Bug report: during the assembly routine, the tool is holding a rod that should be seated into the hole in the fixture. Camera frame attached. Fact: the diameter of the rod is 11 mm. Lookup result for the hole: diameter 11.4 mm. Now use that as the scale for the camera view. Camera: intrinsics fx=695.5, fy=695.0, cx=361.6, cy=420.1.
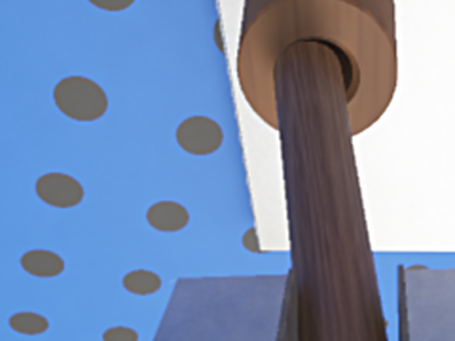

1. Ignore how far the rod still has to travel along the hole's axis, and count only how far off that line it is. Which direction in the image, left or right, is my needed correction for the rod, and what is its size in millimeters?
Right, 1.8 mm

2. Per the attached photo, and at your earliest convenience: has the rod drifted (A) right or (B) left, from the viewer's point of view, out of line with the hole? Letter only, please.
B

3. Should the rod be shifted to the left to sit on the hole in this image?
No

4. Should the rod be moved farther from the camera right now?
Yes

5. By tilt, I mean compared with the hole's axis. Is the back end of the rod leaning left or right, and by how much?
Right, 7°

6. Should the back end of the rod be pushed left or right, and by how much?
Left, 7°

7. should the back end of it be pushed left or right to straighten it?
left
